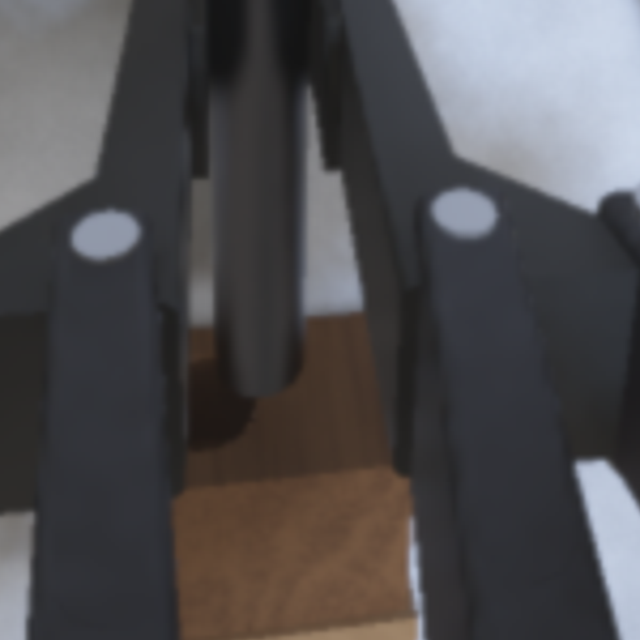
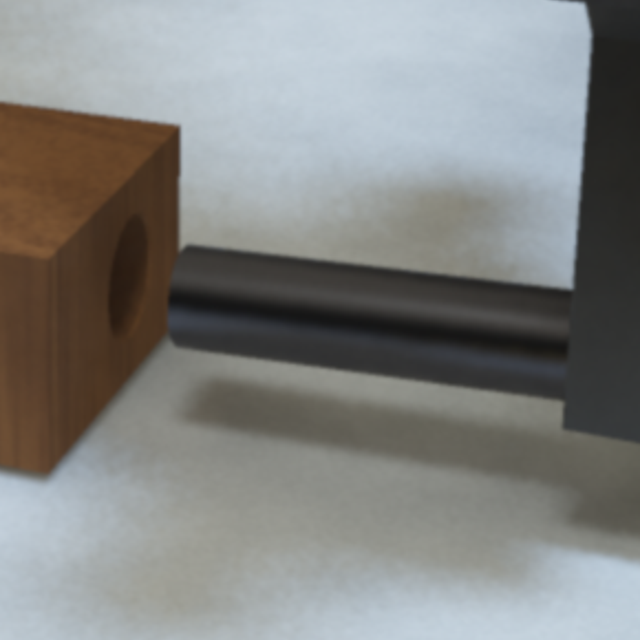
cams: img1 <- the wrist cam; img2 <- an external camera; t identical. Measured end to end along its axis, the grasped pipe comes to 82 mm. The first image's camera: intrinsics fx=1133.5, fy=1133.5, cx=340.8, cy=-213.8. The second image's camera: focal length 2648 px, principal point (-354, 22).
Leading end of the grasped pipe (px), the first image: (259, 358)
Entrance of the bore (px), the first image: (201, 400)
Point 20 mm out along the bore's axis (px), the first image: (198, 283)
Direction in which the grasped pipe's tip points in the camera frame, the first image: [-0.02, 0.93, 0.37]
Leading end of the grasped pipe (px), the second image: (184, 296)
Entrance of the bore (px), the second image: (130, 277)
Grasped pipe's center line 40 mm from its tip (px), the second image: (552, 343)
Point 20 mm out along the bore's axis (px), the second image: (300, 304)
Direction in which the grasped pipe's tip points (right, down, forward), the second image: [-0.87, -0.07, 0.48]
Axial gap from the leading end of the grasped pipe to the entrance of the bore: 9 mm
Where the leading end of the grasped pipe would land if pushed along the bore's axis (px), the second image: (108, 283)
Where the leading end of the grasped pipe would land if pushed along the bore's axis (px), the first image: (260, 409)

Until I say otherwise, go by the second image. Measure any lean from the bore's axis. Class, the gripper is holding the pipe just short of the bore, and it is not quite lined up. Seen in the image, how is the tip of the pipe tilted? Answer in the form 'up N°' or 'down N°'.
down 2°

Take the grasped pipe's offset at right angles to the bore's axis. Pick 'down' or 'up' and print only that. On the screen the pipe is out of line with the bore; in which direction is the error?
down

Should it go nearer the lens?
No

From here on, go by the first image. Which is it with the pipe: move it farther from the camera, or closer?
Move it farther from the camera, 2 mm.

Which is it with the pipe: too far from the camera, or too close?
Too close to the camera, 2 mm.

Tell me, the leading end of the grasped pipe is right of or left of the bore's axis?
Right

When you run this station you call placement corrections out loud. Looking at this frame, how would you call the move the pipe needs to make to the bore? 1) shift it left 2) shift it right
1
